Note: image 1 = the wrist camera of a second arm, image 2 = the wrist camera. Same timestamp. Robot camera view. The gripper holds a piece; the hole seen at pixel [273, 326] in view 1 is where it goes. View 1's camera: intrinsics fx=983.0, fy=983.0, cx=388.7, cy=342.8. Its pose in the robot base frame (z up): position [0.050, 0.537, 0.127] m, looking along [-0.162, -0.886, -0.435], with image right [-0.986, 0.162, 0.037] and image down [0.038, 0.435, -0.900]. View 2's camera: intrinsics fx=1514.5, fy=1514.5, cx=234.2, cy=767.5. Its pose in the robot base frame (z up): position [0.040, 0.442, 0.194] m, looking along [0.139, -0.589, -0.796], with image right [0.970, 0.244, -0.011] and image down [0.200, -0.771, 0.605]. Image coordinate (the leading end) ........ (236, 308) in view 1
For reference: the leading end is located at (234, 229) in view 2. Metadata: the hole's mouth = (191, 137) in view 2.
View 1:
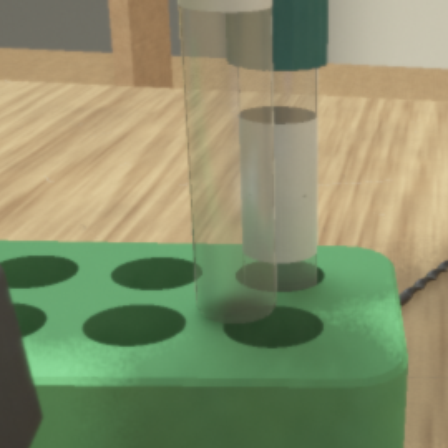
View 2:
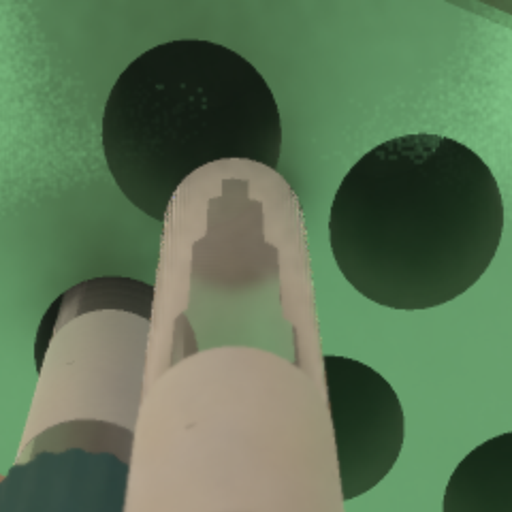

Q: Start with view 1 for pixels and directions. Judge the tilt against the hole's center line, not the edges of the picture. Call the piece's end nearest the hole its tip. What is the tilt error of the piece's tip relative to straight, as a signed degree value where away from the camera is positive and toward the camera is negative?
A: +1.6°
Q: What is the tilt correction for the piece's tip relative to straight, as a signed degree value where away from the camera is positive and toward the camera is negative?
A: -1.6°
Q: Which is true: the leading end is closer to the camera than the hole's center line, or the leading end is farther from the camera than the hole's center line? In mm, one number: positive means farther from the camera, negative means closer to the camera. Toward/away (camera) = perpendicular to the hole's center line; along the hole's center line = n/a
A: 6
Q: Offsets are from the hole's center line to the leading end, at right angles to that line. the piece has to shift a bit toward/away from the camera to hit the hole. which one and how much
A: toward, 6 mm
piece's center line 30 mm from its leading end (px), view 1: (229, 104)
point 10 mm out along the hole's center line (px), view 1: (272, 260)
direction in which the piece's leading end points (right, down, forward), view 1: [-0.04, 0.89, 0.46]
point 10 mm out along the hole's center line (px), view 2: (187, 173)
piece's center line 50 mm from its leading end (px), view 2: (234, 496)
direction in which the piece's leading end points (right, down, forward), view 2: [0.00, -0.58, 0.81]
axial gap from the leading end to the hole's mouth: 0 mm
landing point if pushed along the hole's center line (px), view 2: (234, 228)
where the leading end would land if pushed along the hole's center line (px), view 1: (236, 309)
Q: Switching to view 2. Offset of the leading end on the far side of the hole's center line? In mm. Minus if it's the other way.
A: 7
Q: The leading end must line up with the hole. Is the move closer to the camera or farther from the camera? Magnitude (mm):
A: closer, 7 mm
